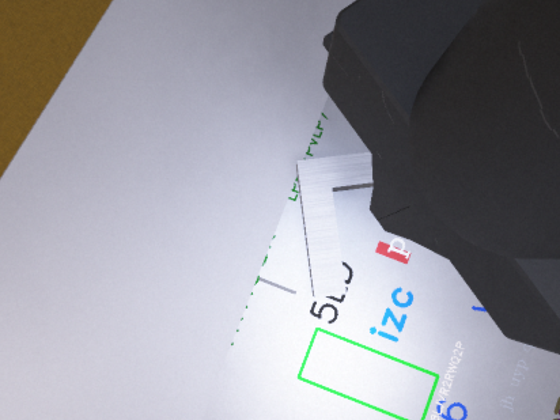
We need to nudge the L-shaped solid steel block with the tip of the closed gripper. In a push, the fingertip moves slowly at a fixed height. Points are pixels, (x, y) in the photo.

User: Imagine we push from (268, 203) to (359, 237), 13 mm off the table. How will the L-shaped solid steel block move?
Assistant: It slides, and turns counterclockwise by about 35° (seen from above).
